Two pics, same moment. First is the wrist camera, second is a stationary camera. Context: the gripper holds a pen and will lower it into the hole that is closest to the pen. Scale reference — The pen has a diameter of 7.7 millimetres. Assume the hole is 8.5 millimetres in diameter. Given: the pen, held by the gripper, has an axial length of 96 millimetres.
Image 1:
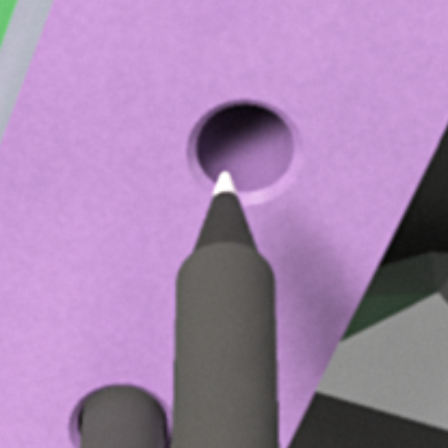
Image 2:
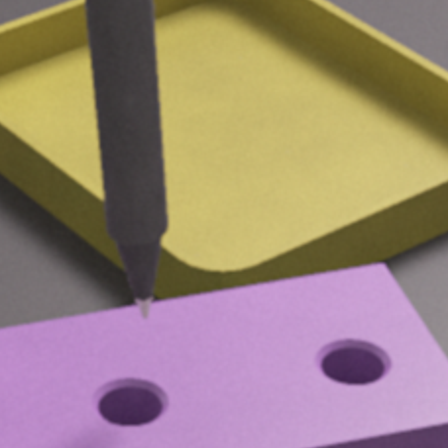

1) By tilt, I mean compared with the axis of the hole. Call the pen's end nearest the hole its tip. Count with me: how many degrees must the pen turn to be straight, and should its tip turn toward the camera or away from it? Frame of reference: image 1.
6 degrees, away from the camera.
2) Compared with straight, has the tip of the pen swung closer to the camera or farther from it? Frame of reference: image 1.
closer
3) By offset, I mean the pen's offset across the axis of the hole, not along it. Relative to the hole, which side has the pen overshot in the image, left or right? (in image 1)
Left
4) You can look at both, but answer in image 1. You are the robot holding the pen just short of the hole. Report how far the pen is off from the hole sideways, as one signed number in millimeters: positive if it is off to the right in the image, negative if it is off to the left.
-1.6 mm
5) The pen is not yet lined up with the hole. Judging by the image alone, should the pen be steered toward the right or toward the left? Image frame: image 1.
Toward the right
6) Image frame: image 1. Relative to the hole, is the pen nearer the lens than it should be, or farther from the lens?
Nearer
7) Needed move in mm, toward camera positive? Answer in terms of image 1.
-3.6 mm
